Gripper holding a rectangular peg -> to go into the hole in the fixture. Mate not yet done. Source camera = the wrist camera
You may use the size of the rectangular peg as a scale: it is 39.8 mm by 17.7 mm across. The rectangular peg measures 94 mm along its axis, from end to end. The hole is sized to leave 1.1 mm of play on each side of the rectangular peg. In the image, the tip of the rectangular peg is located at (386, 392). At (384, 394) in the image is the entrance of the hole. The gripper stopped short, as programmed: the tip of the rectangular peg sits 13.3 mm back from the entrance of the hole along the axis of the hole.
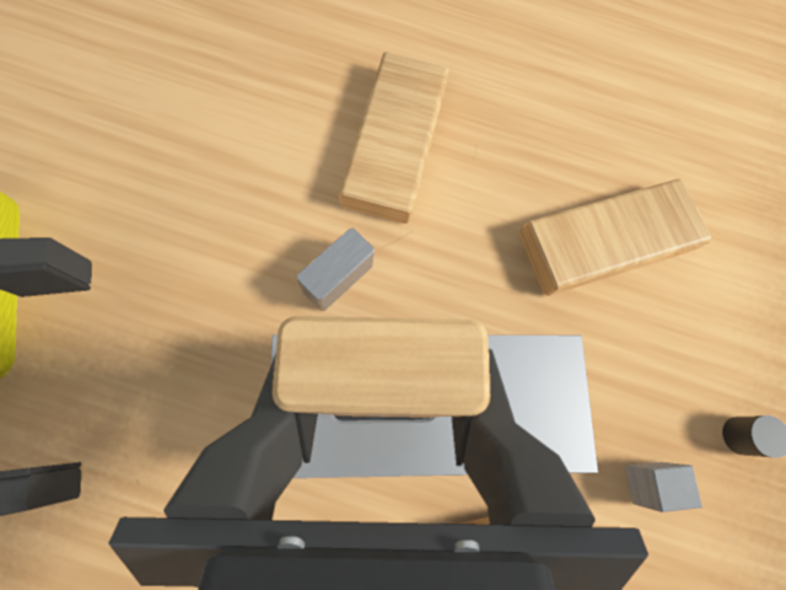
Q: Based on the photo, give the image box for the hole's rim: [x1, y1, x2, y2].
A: [330, 369, 436, 420]
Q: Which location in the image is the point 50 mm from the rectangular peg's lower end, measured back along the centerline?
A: (384, 381)
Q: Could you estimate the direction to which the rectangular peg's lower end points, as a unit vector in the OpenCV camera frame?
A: [0.00, 0.25, 0.97]
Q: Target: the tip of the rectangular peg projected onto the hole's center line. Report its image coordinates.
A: (386, 392)
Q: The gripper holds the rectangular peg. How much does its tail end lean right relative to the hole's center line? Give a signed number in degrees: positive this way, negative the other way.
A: -4.0
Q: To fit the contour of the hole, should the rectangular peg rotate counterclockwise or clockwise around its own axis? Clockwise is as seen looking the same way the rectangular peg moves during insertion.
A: Counterclockwise
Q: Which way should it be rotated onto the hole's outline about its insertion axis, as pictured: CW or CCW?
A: CCW
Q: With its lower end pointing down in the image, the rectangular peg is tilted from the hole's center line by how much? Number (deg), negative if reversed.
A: -0.8
